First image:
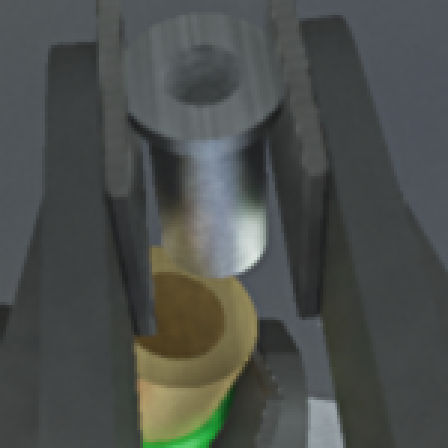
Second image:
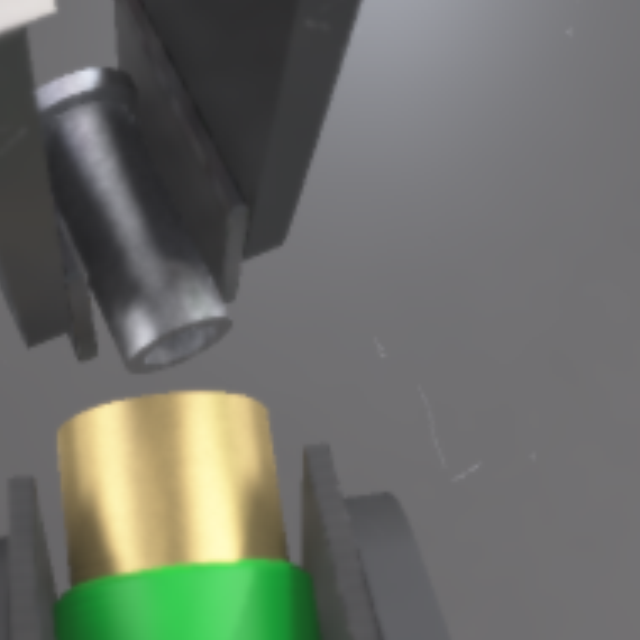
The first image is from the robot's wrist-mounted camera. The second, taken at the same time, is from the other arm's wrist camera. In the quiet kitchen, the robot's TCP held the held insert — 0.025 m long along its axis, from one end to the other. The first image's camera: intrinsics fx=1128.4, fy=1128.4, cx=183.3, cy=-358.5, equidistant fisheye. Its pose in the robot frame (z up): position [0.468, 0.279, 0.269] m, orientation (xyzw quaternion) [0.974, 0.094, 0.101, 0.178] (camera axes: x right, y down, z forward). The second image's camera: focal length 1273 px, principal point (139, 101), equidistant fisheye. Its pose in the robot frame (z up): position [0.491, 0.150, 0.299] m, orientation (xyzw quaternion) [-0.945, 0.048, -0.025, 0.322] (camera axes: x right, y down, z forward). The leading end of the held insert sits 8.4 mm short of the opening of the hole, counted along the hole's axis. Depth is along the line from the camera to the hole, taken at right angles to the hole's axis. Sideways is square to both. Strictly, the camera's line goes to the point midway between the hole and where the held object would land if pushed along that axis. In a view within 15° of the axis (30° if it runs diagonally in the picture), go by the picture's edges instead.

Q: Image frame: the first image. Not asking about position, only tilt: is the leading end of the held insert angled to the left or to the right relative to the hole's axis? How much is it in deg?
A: Right, 14 deg

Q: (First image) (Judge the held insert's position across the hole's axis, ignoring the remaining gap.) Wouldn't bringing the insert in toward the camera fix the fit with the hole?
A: Yes

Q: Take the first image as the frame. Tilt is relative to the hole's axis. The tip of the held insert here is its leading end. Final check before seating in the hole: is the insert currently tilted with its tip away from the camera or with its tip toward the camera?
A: It is tilted with its tip 10° away from the camera.

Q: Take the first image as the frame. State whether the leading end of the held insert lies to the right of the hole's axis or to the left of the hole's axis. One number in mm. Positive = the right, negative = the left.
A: 0.2
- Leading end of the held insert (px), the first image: (214, 233)
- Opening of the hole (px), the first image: (173, 315)
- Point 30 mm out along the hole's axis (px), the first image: (260, 128)
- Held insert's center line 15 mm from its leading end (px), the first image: (207, 144)
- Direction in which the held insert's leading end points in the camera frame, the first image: [0.06, 0.87, 0.48]
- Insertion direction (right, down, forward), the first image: [-0.23, 0.88, 0.41]
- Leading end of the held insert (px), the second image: (179, 346)
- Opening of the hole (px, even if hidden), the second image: (162, 427)
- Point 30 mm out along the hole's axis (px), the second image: (124, 105)
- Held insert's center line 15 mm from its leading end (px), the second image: (111, 199)
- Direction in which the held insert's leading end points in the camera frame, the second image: [0.39, 0.79, -0.46]
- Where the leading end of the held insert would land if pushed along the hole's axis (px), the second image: (191, 440)
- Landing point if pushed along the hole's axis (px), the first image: (193, 279)
